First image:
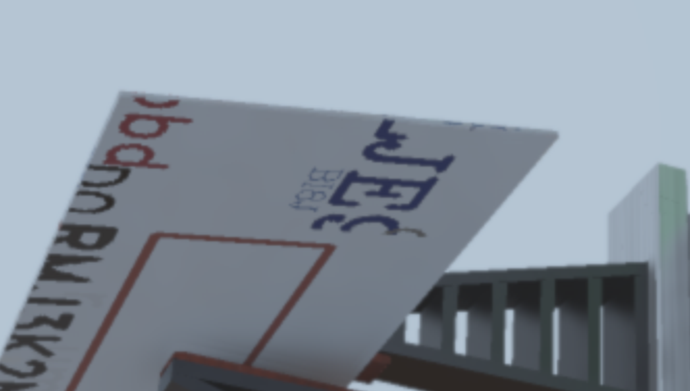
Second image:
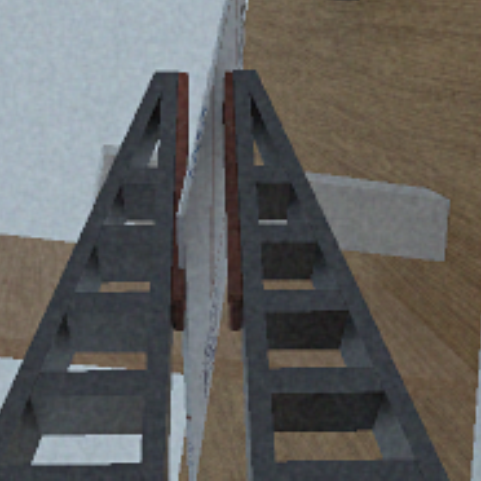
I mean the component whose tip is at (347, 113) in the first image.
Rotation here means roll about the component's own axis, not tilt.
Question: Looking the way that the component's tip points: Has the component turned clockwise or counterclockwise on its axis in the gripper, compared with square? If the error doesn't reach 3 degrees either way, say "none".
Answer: Clockwise
